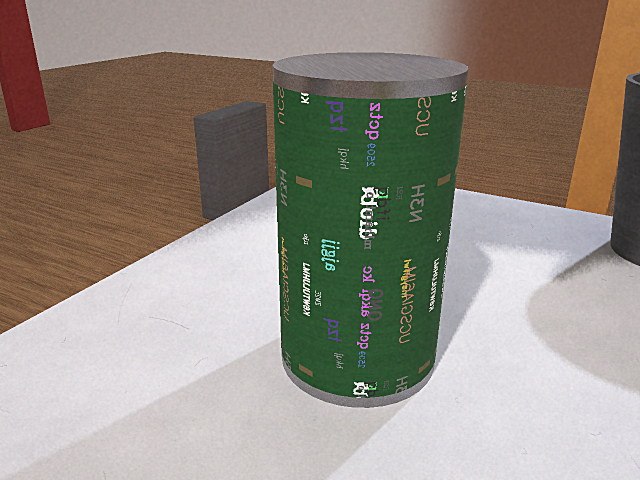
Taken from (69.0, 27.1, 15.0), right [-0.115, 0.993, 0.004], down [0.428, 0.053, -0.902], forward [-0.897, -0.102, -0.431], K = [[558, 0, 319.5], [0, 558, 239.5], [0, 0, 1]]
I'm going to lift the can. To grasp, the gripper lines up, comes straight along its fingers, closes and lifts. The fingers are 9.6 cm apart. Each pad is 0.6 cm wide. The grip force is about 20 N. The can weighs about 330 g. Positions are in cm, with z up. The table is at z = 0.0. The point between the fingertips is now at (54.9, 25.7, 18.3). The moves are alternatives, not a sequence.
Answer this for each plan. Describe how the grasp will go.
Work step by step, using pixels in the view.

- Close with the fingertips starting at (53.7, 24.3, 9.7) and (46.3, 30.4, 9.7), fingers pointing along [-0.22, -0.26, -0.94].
Open fingertips: (284, 172) and (466, 119)
Their height above the table: 9.7 cm
Way in: clear.
The fingers overlap it by 2.7 cm from their tips.
Width at the pads: 6.2 cm
Once gripped, the pads press on it about 15° from head-on.
Weight: about 330 g
Center of mass: (362, 227)
The pads can hold that.
Answer: It's held firmly, and lifts cleanly.

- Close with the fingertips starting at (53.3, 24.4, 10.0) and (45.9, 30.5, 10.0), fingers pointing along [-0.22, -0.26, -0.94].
Open fingertips: (291, 160) and (469, 111)
Their height above the table: 10.0 cm
Way in: clear.
The fingers overlap it by 2.5 cm from their tips.
Width at the pads: 6.3 cm
Once gripped, the pads press on it about 15° from head-on.
Weight: about 330 g
Center of mass: (362, 227)
The pads can hold that.
Answer: It's held firmly, and lifts cleanly.

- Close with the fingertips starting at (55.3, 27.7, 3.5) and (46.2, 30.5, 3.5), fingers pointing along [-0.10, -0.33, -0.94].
Open fingertips: (389, 388) and (453, 258)
Their height above the table: 3.5 cm
Way in: clear.
The fingers overlap it by 1.7 cm from their tips.
They only catch its edge, so the first finger pushes it aside.
Answer: A finger catches its edge, and pushes it aside.

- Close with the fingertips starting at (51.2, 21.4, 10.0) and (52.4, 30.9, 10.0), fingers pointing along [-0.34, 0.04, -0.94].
Open fingertips: (211, 136) and (509, 158)
Their height above the table: 10.0 cm
Way in: clear.
The fingers overlap it by 2.2 cm from their tips.
They meet a corner or a slope.
That's too steep for friction to hold.
Answer: It slips out as the fingers close.

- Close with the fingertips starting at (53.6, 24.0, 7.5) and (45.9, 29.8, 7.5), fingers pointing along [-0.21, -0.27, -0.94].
Open fingertips: (278, 241) and (444, 170)
Their height above the table: 7.5 cm
Way in: clear.
The fingers overlap it by 5.2 cm from their tips.
Width at the pads: 6.4 cm
Once gripped, the pads press on it about 5° from head-on.
Weight: about 330 g
Center of mass: (362, 227)
The pads can hold that.
Answer: It's held firmly, and lifts cleanly.
